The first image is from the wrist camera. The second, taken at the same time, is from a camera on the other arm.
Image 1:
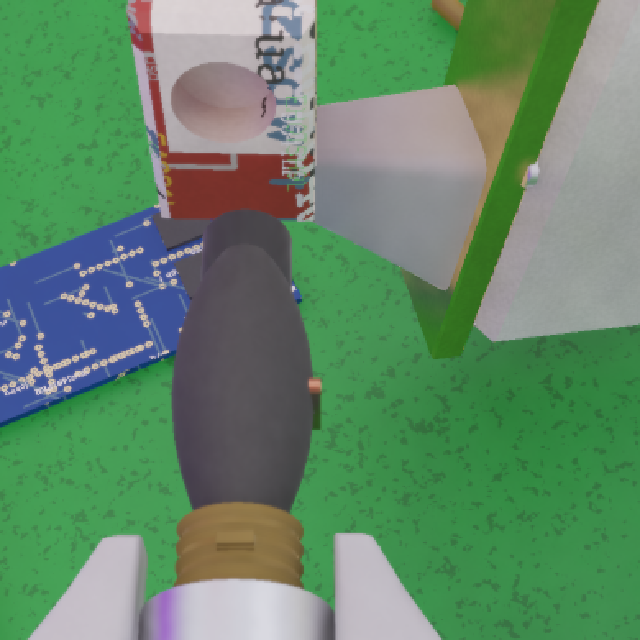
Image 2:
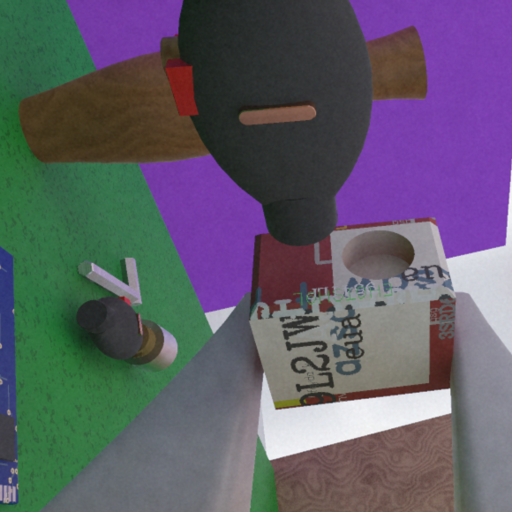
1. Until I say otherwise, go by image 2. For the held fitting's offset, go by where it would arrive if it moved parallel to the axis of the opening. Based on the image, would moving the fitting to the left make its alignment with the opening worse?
Yes

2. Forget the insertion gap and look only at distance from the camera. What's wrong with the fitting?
Too close to the camera.
